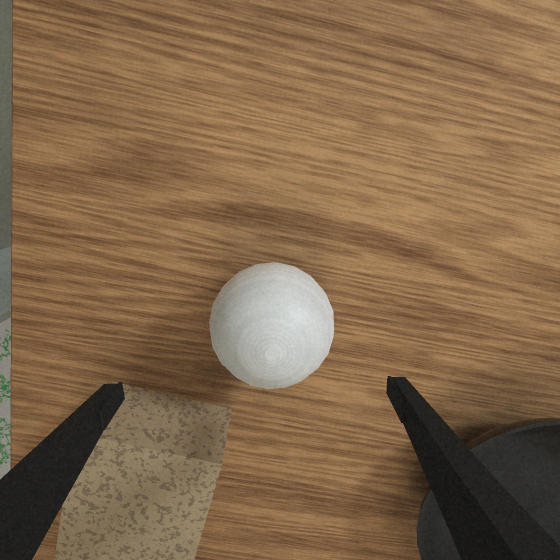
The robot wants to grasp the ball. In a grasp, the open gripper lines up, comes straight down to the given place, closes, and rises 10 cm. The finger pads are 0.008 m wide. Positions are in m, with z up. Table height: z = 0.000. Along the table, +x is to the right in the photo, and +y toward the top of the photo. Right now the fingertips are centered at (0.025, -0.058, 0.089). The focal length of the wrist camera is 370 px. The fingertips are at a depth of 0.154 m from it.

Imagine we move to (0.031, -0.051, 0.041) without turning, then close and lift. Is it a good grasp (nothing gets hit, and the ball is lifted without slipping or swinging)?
Yes.

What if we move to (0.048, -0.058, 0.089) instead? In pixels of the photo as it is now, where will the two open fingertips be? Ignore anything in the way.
(179, 389) and (441, 383)

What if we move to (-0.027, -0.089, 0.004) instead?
(99, 358) and (266, 354)

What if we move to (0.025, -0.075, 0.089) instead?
(128, 424) and (383, 418)
